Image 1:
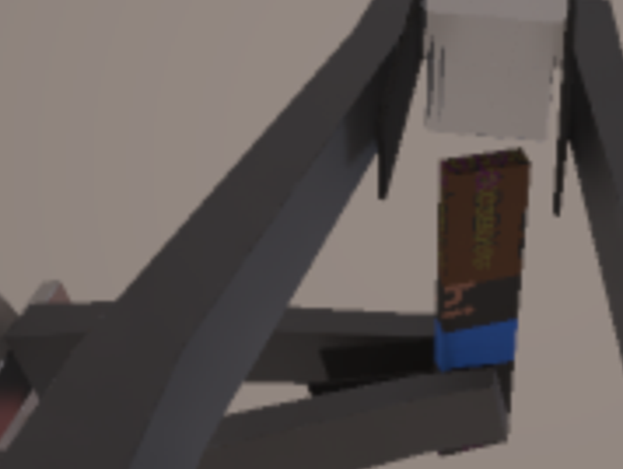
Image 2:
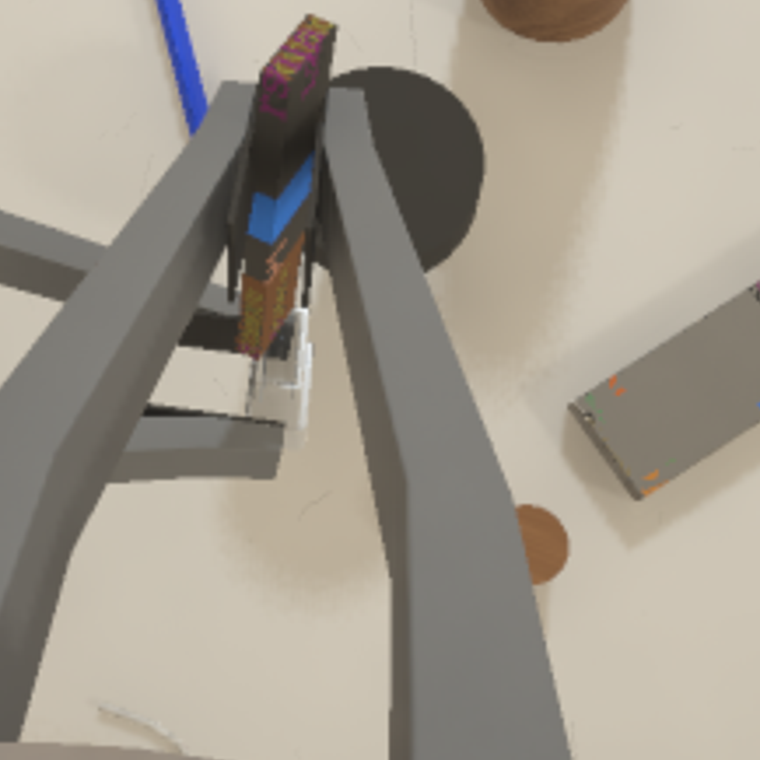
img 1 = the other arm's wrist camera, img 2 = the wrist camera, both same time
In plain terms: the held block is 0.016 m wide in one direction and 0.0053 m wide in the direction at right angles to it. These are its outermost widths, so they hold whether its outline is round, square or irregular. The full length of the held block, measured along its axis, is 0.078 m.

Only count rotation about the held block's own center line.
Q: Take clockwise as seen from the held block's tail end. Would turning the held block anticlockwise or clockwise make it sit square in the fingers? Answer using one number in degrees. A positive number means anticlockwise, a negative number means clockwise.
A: 23
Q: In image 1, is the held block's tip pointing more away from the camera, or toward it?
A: toward
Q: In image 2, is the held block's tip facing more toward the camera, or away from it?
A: away
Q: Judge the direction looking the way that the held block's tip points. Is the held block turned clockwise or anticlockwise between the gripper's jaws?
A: clockwise
